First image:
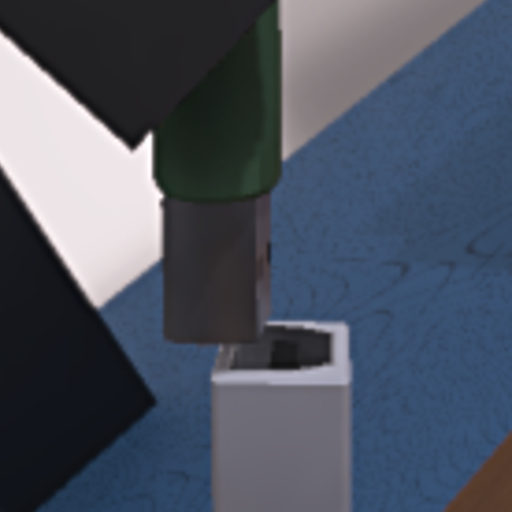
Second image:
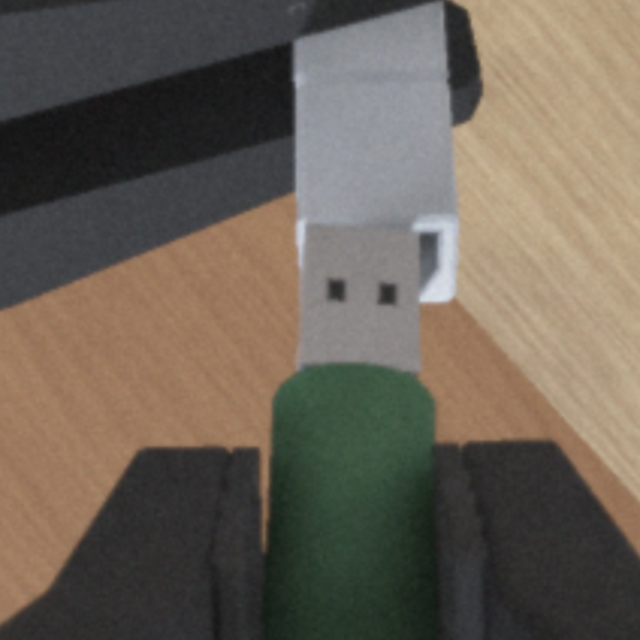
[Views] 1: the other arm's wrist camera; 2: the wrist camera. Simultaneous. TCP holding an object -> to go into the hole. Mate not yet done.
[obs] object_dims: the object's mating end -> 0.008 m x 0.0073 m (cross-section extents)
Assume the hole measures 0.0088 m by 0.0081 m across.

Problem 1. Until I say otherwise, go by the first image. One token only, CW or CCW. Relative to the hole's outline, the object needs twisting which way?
CCW

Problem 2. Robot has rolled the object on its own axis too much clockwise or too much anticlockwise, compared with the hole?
clockwise

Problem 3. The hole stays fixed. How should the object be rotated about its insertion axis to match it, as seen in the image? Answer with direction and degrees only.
counterclockwise 7 degrees

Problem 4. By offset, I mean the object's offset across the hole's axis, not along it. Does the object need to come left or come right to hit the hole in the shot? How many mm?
Right, 5.2 mm

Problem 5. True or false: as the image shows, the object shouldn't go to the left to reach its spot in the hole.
True

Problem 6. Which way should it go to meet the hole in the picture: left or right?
Right

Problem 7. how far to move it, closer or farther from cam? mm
farther, 1.1 mm

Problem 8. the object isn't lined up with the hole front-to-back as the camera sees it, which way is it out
forward, toward the camera

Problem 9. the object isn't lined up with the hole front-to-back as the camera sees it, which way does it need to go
back, away from the camera

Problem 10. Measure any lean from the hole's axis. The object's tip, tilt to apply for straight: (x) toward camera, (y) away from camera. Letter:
x

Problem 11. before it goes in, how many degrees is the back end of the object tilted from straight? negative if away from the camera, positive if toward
+2°

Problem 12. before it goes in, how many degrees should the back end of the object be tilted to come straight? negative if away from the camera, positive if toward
-2°
